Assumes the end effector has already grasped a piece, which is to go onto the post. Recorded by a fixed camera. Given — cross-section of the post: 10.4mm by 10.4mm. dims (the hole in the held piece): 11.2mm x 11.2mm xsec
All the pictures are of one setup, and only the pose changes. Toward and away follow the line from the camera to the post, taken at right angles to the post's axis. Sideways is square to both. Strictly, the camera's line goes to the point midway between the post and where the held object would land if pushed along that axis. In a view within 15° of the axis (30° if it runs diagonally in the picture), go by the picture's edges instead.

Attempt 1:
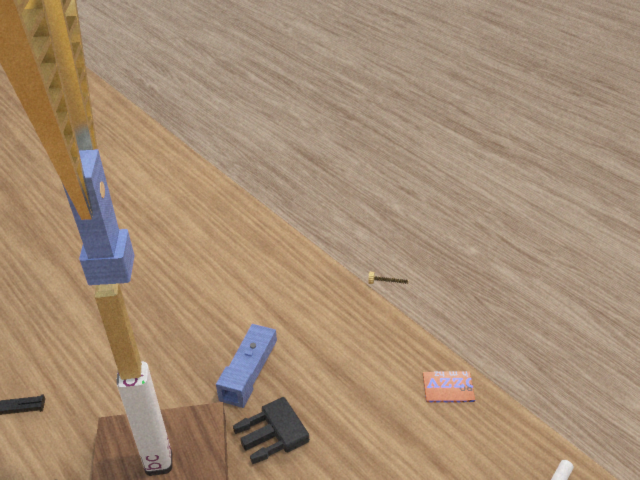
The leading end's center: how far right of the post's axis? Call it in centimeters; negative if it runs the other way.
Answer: 0.45
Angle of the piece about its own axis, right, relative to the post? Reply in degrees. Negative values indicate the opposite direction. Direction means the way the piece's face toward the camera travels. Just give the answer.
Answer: -4
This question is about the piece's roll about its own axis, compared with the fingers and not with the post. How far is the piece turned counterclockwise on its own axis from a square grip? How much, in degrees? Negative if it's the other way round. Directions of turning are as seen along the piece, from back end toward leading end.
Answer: 0
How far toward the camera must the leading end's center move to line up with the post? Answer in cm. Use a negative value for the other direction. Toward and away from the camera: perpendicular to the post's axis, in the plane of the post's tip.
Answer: -0.43
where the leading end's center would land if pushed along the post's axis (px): x=117, y=288
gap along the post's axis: 1.20 cm

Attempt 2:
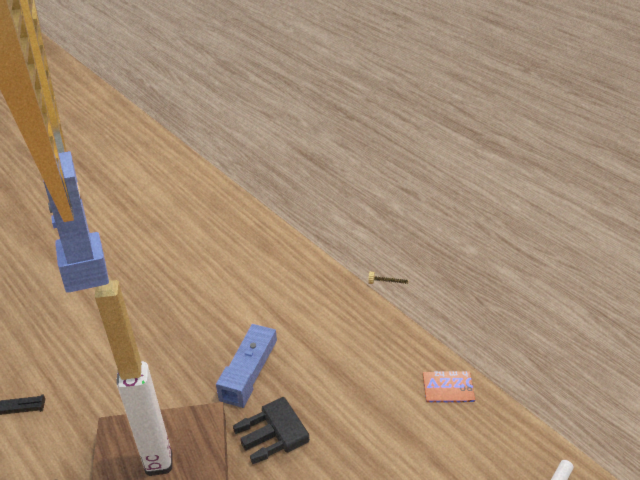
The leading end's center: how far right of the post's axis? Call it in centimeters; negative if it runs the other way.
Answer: -0.69
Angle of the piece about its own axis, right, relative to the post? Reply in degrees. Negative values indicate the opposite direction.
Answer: 12
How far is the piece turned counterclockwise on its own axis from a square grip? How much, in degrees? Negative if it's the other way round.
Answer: 4
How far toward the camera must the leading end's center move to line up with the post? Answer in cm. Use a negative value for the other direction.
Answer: -0.26
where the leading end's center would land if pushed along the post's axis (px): x=91, y=293
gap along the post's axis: 1.18 cm

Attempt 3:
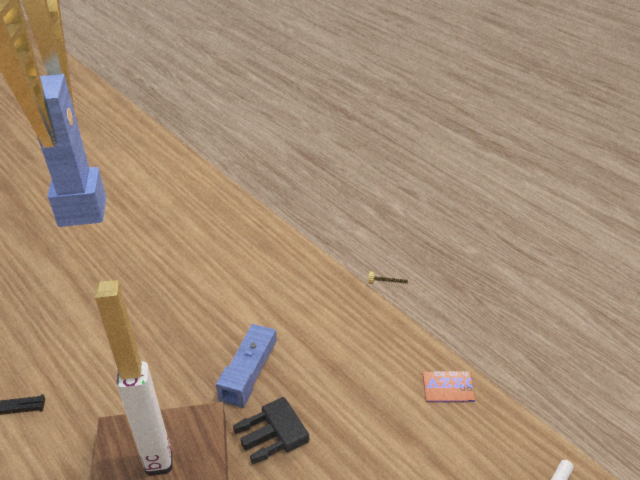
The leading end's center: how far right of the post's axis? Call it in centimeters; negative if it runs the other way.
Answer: -0.03
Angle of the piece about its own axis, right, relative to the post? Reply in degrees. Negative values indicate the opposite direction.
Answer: 0
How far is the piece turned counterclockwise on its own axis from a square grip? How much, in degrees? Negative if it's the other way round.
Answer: 10
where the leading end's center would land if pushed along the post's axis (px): x=105, y=285
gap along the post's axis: 4.38 cm
